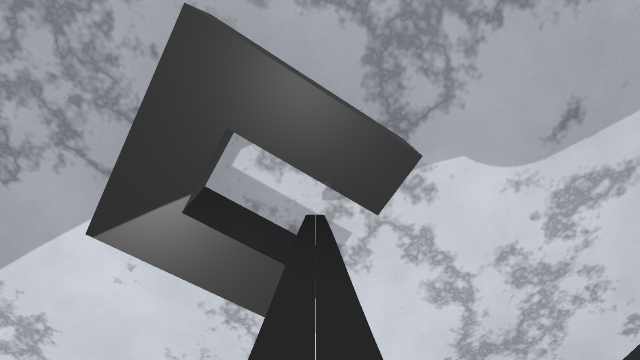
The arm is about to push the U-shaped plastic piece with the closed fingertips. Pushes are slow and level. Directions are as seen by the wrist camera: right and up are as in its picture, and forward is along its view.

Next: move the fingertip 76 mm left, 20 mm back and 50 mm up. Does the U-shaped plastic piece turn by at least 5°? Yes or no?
No

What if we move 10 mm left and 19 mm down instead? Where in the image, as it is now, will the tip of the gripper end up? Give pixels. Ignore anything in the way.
[292, 260]

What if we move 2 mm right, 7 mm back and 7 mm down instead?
[319, 237]

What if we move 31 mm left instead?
[246, 218]

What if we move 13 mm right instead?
[344, 218]

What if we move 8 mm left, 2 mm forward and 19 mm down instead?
[297, 258]
